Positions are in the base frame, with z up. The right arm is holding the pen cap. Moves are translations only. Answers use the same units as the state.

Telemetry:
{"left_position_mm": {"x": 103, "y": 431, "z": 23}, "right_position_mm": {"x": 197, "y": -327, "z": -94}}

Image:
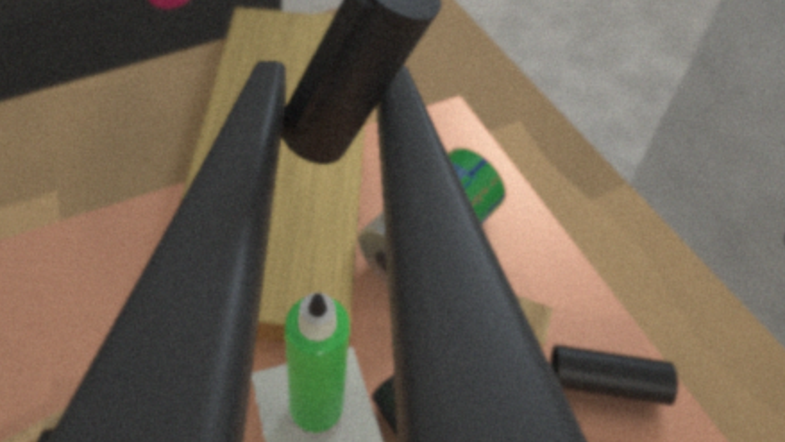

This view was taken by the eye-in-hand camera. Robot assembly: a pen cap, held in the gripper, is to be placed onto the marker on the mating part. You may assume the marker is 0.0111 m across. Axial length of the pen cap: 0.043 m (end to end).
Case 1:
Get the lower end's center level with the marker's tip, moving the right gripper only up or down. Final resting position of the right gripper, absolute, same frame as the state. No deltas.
{"x": 197, "y": -327, "z": -162}
